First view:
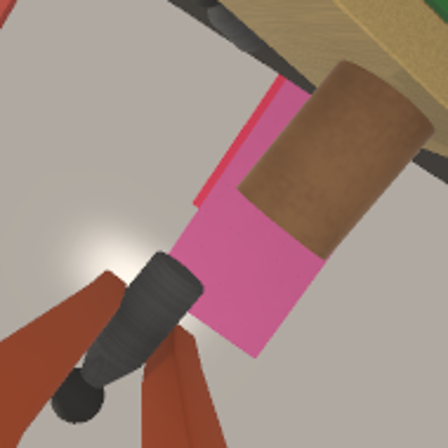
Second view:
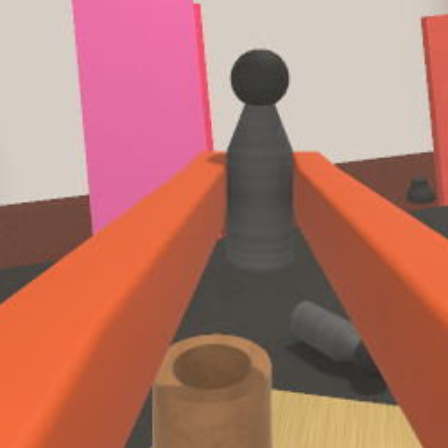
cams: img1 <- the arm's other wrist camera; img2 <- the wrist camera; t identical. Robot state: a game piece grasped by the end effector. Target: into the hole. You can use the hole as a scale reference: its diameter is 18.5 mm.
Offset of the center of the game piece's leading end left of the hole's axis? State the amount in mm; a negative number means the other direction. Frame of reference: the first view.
11.3
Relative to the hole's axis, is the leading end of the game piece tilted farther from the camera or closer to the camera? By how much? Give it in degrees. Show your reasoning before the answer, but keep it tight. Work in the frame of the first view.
Leading end at (181, 270)
30 mm back along its center line: (107, 359)
If it were straight, that would be at (107, 360)
The difference has a component of 0.2 px farther from the camera
At about 1.45 px/mm, that's 0.2 / 1.45 = 0.1 mm
Its rear end leans asin(0.1 / 30) = 0° that way
=> 0°
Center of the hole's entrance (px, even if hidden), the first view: (280, 223)
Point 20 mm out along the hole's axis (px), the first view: (227, 286)
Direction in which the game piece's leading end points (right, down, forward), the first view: [0.62, -0.77, -0.14]
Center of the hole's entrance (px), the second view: (212, 365)
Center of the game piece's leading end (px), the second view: (259, 259)
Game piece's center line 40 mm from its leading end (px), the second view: (259, 88)
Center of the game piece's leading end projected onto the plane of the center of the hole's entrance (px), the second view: (260, 362)
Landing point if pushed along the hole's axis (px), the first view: (243, 194)
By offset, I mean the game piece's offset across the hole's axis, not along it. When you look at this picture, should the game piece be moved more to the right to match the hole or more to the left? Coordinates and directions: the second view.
left
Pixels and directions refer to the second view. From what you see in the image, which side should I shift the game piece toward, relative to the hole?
The left
